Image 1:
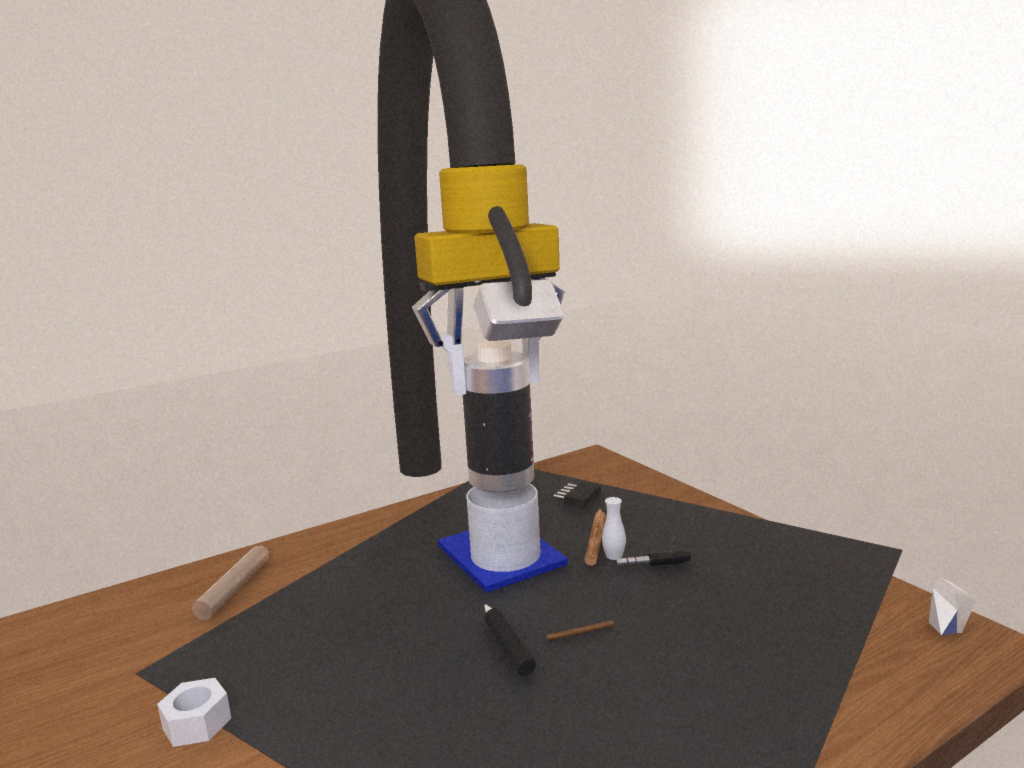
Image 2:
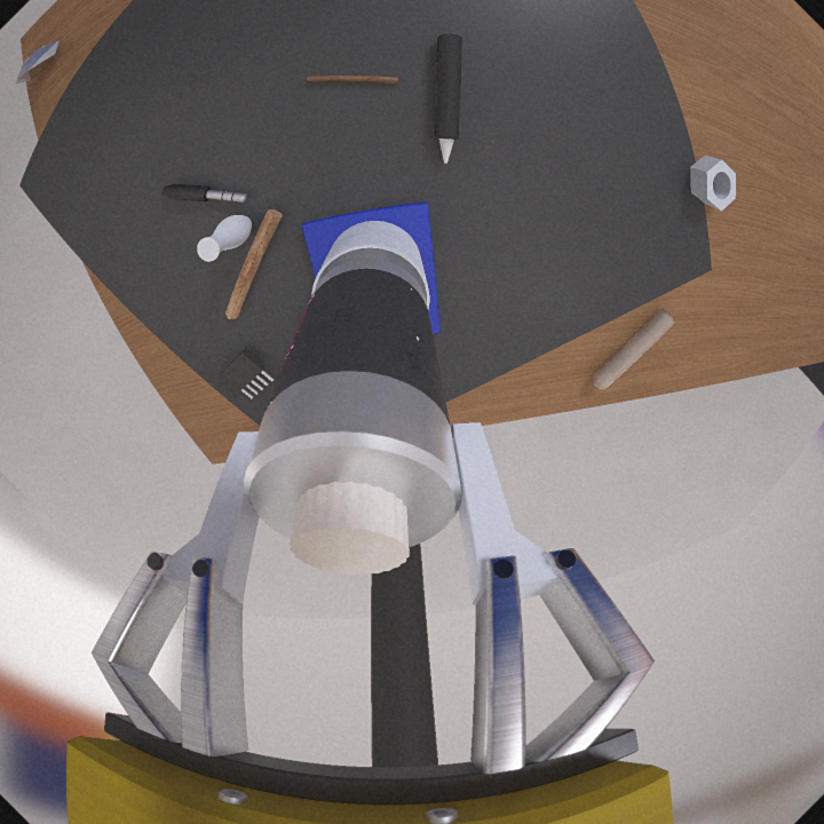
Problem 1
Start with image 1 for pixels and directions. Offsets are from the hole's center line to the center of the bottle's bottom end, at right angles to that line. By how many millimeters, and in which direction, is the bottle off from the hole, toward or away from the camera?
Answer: 1.1 mm toward the camera
